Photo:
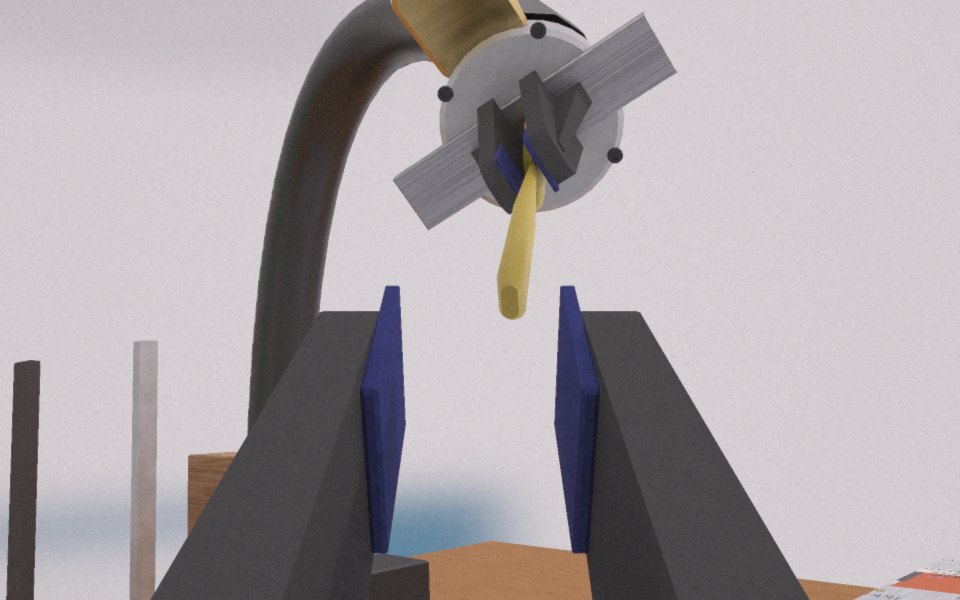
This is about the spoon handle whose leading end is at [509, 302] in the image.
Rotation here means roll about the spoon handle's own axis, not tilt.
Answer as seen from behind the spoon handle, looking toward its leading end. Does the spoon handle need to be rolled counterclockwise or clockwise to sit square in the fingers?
Clockwise
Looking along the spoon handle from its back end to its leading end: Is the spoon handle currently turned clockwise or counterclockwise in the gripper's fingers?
Counterclockwise
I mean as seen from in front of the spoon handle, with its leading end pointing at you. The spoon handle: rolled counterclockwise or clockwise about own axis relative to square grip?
Clockwise
